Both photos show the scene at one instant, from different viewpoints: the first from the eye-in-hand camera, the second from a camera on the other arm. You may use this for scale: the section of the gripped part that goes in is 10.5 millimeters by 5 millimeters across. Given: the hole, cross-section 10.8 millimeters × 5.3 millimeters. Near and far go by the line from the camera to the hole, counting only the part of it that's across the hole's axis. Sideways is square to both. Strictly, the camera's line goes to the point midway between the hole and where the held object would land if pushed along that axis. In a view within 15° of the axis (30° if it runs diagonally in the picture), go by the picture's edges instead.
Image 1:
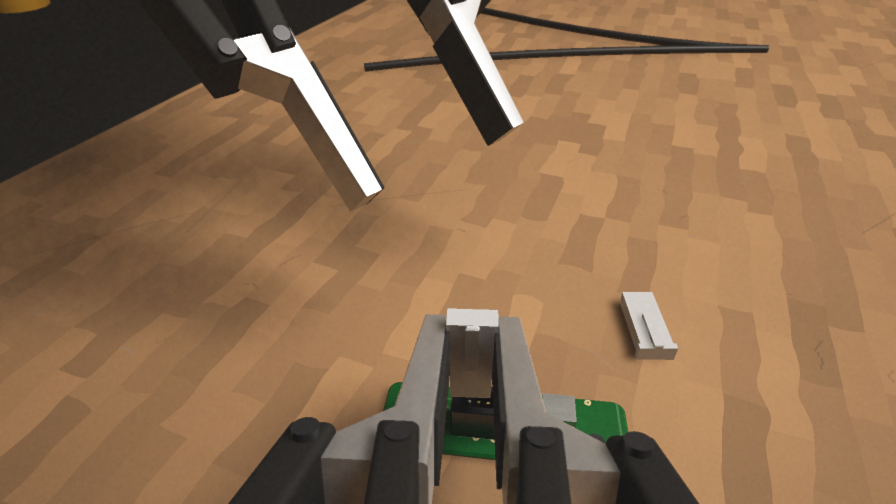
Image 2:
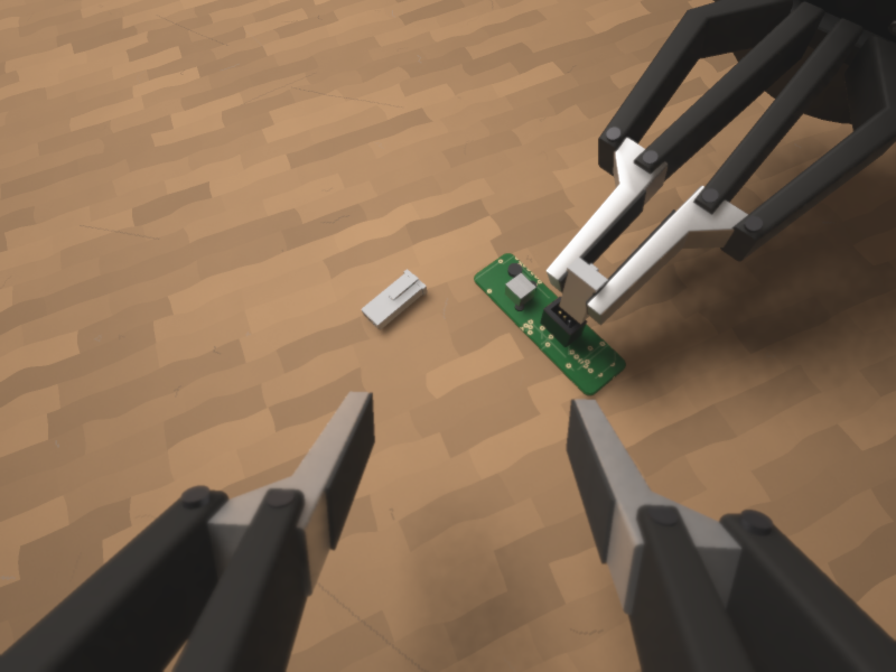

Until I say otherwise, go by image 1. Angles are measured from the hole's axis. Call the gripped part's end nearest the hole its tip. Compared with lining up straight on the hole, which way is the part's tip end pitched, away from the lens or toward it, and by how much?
Toward the lens, 2°
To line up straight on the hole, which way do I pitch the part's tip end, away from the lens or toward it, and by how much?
Away from the lens, 2°
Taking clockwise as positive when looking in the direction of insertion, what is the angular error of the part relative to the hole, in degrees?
-4°
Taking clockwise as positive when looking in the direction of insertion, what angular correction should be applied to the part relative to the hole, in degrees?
4°
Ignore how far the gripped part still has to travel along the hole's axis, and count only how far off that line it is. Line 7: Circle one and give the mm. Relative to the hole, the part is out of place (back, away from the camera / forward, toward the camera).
Forward, toward the camera, 1.0 mm
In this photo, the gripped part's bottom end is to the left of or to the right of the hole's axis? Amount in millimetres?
Left, 2.4 mm
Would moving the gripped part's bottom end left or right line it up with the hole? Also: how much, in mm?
Right, 2.4 mm
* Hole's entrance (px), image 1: (479, 398)
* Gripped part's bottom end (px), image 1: (470, 390)
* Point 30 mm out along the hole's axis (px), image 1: (482, 322)
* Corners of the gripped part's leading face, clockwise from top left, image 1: (450, 382), (490, 383), (490, 398), (449, 397)
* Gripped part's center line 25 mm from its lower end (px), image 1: (472, 321)
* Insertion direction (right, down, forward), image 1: [0.01, 0.78, 0.63]
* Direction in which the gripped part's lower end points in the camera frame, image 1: [0.01, 0.80, 0.60]
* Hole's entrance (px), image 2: (565, 314)
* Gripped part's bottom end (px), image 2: (574, 311)
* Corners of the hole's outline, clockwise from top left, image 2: (550, 309), (560, 301), (580, 320), (570, 328)
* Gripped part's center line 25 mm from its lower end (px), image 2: (586, 275)
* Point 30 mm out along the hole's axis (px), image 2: (581, 271)
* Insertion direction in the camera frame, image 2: [0.05, 0.43, 0.90]
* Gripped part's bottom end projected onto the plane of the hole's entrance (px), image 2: (572, 317)
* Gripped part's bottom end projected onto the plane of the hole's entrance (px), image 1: (470, 401)
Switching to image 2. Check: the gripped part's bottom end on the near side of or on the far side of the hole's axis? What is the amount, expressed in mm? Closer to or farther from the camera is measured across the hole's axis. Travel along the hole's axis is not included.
Near side, 0.1 mm
